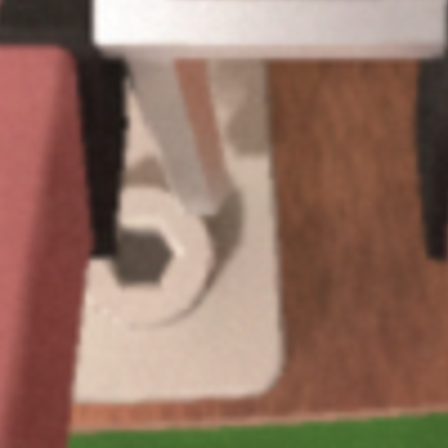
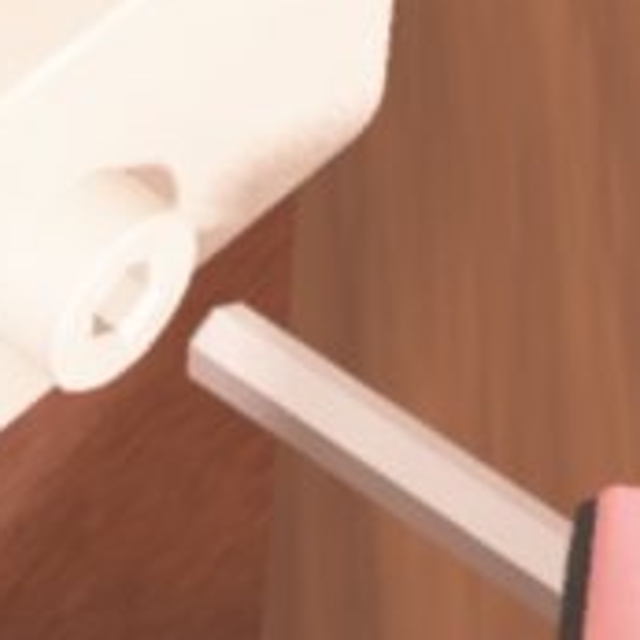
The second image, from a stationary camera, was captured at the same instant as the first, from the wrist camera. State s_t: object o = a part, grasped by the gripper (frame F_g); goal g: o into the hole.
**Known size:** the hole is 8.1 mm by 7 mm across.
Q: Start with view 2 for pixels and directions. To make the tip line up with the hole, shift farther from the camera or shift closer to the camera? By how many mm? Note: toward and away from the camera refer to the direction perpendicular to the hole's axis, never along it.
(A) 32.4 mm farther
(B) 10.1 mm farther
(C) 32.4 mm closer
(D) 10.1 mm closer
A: D
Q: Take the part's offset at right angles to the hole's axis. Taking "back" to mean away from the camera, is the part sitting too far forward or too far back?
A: too far back
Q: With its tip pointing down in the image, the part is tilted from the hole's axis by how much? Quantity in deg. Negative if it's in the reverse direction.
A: 2
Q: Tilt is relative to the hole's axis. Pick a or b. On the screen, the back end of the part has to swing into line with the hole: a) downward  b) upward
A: a
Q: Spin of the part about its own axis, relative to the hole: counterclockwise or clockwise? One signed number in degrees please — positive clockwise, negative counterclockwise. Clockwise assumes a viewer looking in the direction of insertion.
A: 4
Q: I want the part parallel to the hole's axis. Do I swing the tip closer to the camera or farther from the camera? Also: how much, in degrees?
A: 0 degrees
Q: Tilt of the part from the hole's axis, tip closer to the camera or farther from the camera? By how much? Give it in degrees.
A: 0 degrees
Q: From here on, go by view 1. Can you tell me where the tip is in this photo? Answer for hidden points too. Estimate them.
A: x=200, y=189
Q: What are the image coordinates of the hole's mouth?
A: x=141, y=253
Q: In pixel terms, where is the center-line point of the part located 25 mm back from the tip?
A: x=185, y=138
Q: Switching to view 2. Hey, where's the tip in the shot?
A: x=210, y=336
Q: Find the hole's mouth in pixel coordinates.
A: x=127, y=304
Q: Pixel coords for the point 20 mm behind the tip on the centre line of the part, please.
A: x=398, y=462
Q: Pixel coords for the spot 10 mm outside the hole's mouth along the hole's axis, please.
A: x=219, y=371
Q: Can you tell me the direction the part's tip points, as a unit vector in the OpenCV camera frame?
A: [-0.74, -0.48, 0.47]
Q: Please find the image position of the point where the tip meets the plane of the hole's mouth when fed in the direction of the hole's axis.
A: x=182, y=316
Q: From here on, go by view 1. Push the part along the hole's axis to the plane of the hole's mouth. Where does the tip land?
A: x=201, y=193
